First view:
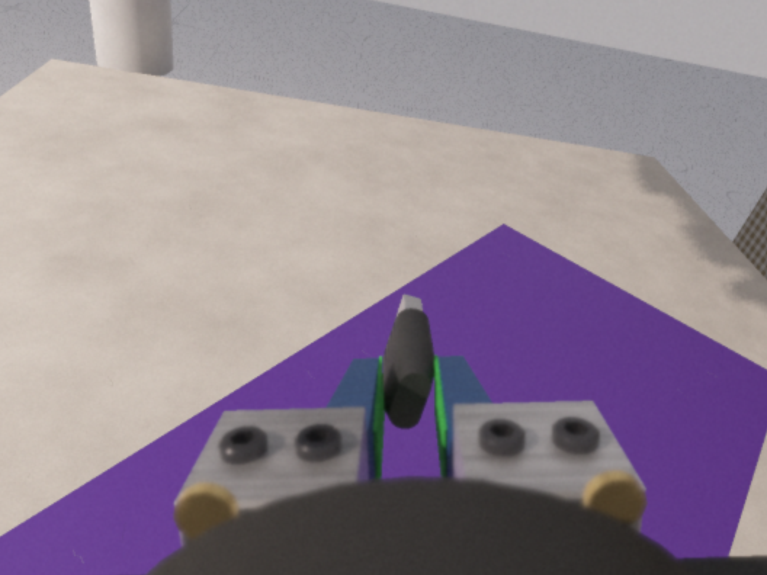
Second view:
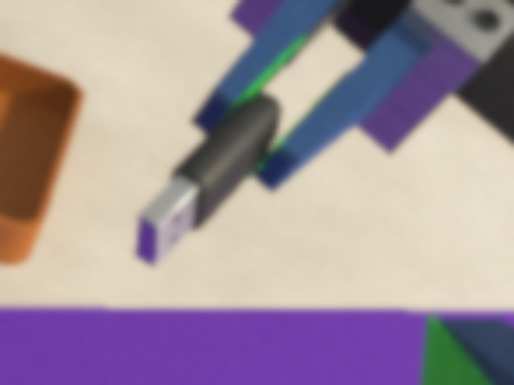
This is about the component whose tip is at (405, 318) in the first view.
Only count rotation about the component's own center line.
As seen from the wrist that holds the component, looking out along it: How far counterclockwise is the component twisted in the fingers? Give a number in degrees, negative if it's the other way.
-19

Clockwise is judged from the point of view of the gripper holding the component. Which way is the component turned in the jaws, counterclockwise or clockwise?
clockwise

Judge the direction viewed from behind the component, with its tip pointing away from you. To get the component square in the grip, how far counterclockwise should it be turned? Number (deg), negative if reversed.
19

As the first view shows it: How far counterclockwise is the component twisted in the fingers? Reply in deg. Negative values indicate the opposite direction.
-19
